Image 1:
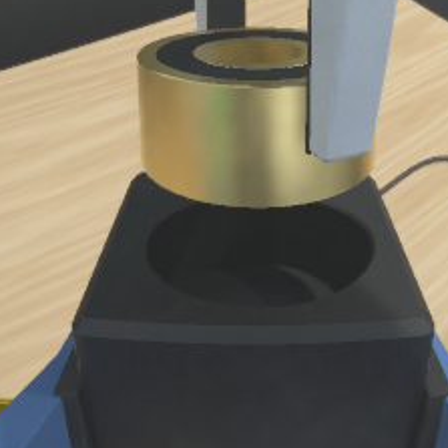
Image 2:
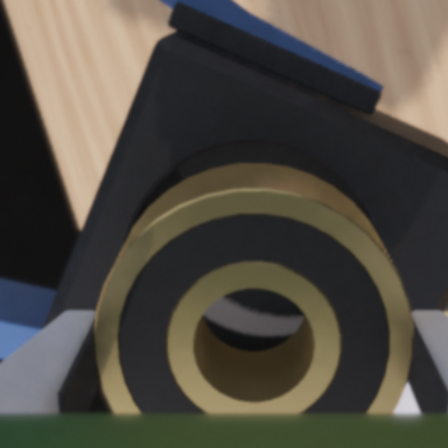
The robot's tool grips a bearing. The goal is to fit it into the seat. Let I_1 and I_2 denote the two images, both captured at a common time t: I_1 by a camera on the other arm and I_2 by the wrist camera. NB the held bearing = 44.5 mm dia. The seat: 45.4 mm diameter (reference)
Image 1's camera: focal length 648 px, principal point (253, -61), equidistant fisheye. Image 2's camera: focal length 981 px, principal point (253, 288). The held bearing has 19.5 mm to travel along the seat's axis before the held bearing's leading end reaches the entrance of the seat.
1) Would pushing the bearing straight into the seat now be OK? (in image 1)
Yes. It's lined up and straight, so slide it straight in.
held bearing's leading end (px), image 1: (258, 154)
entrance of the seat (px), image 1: (259, 240)
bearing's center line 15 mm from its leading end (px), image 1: (258, 80)
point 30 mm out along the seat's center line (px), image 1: (259, 103)
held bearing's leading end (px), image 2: (253, 301)
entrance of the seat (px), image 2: (253, 270)
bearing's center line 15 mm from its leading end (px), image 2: (253, 333)
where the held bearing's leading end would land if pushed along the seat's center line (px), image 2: (253, 269)
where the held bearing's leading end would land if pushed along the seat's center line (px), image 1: (257, 241)
